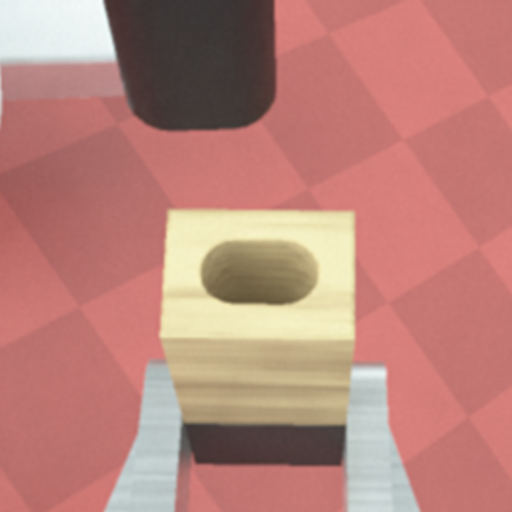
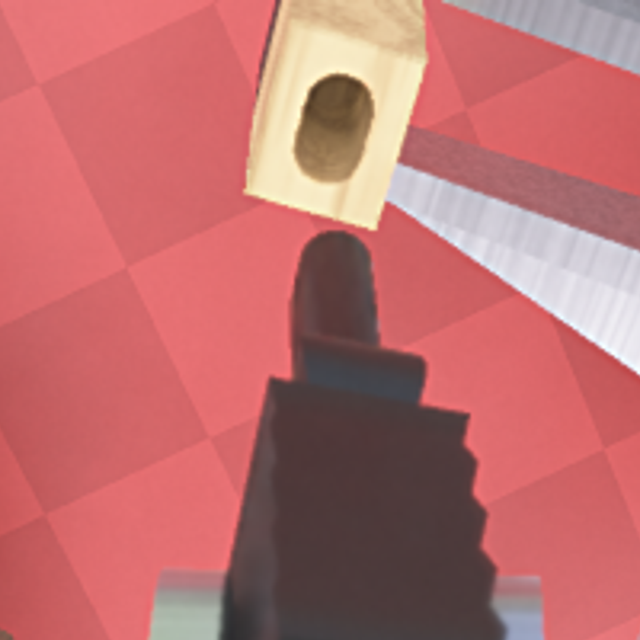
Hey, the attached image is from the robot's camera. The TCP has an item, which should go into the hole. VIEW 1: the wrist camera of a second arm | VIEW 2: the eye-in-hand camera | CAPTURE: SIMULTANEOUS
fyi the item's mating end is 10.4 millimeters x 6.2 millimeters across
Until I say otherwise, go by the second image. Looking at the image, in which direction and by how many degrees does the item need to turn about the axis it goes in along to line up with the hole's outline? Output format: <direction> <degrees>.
clockwise 3.2

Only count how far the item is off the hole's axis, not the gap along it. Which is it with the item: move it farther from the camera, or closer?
Move it closer to the camera, 3.1 mm.

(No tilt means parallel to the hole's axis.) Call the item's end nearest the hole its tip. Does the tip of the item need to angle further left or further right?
Further right
